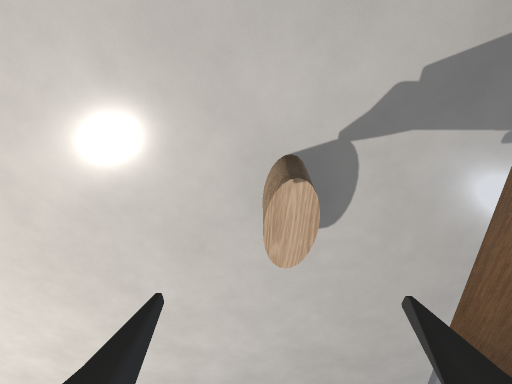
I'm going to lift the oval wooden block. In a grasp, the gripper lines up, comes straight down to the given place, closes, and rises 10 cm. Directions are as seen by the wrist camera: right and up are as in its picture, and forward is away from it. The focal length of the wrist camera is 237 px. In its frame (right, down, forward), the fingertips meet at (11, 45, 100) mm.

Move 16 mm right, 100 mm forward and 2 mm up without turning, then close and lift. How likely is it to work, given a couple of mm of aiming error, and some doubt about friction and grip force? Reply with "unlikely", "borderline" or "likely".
likely

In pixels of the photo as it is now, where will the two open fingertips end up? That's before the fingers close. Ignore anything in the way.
(228, 242) and (348, 243)

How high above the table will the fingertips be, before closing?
25 mm

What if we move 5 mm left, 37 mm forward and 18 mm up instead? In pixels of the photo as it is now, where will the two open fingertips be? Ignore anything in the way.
(178, 237) and (353, 239)

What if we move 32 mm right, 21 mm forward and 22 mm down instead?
(241, 321) and (440, 324)
